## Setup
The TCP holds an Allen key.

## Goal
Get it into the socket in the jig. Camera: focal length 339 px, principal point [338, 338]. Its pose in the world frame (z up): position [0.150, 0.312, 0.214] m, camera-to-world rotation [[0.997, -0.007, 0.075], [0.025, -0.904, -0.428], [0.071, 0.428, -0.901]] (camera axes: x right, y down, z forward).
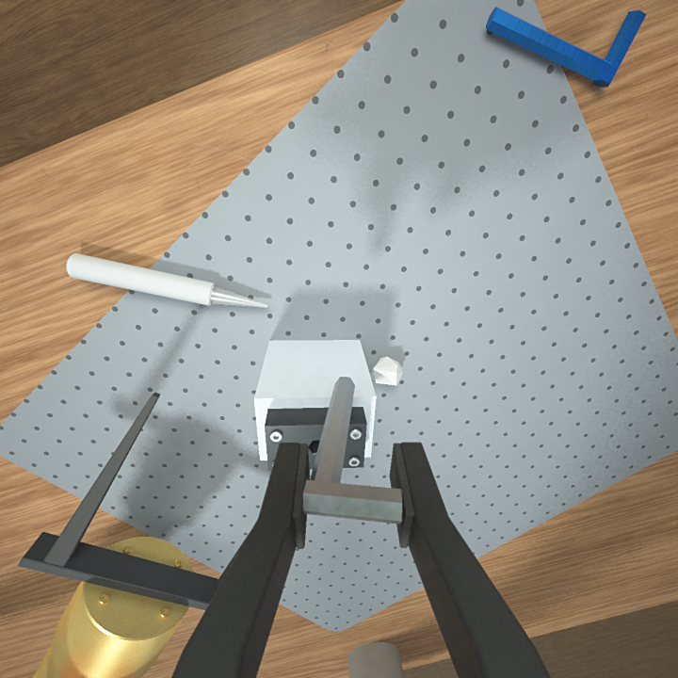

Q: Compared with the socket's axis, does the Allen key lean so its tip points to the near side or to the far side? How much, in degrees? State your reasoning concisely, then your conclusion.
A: If it were straight, the Allen key would be seen about 33° from end-on
It's seen about 31° from end-on
Its rear end leans 33 - 31 = 2° to the near side, so its tip points to the far side
Answer: Far side, 2°

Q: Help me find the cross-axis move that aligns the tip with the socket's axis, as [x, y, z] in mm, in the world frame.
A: [-12.5, -38.3, 0.0]

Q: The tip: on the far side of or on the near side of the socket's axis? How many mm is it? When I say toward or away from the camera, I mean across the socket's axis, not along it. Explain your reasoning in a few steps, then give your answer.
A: Tip at [345, 383], socket at [317, 447]
Gap along the axis ≈ 0.9 mm
Pushed straight in, it lands at [344, 382]
Its miss has a component of 61.8 px to the near side
Scale that way ≈ 1.66 px/mm
Offset = 61.8 / 1.66 = 37.2 mm
Answer: Near side, 37.2 mm

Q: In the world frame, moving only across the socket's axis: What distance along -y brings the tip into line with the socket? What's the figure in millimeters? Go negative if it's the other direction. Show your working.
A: Move right ≈ -15.4 mm, along [1.00, 0.08, 0.00]
Move to the far side ≈ 37.2 mm, along [0.08, -1.00, 0.00]
y: -15.4 × 0.08 + 37.2 × -1.0 = -38.4 mm
Answer: 38.4

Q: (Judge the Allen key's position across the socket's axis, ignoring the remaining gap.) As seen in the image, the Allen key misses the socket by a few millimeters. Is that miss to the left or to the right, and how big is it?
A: To the right, 15.4 mm

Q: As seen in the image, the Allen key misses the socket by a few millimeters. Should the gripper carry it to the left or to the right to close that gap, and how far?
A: To the left, 15.4 mm

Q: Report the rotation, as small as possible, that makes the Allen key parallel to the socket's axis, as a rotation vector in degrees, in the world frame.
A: [2, 11, 0]

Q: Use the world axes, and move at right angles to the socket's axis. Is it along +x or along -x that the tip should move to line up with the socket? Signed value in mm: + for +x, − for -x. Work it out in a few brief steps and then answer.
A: Move right ≈ -15.4 mm, along [1.00, 0.08, 0.00]
Move to the far side ≈ 37.2 mm, along [0.08, -1.00, 0.00]
x: -15.4 × 1.0 + 37.2 × 0.08 = -12.4 mm
Answer: -12.4

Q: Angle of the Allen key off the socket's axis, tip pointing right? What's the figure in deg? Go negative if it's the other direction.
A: 11

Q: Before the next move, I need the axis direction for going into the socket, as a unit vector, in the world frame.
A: [0.00, 0.00, -1.00]

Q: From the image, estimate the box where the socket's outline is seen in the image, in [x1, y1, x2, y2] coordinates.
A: [308, 440, 326, 453]

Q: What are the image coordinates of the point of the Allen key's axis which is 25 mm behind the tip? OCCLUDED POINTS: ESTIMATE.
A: [338, 416]

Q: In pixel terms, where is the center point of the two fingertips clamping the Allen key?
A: [350, 459]

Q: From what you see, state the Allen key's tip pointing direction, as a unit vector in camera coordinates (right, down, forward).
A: [0.12, -0.39, 0.91]

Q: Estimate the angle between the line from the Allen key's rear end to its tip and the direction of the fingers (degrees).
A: 12°

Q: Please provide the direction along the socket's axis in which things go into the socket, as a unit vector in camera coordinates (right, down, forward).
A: [-0.07, -0.43, 0.90]

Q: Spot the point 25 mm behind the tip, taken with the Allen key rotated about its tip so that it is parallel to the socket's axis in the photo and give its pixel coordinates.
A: [350, 418]

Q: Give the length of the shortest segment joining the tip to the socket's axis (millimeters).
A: 40.3 mm
